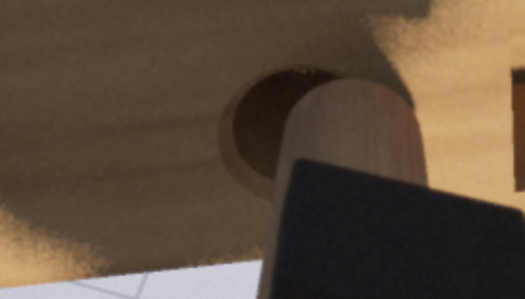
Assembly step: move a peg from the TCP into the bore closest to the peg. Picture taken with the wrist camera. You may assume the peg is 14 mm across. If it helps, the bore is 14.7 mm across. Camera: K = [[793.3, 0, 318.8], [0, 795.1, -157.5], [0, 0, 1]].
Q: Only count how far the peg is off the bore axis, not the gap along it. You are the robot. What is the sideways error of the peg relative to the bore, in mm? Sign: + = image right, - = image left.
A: +5.1 mm
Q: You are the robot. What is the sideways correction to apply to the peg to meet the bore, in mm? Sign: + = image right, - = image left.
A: -5.1 mm
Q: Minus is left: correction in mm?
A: -5.1 mm
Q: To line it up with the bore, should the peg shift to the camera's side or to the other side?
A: the other side
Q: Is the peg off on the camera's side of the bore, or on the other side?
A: the camera's side
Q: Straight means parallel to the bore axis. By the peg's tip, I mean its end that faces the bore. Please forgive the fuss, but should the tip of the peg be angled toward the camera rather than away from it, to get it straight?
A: Yes
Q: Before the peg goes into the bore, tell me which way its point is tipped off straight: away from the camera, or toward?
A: Away
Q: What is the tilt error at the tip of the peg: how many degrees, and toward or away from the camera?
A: 6° away from the camera
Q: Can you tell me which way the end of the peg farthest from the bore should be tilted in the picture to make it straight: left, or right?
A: Right
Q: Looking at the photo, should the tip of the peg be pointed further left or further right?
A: It should be pointed further left.
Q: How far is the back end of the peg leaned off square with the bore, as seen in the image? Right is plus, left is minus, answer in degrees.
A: -5°
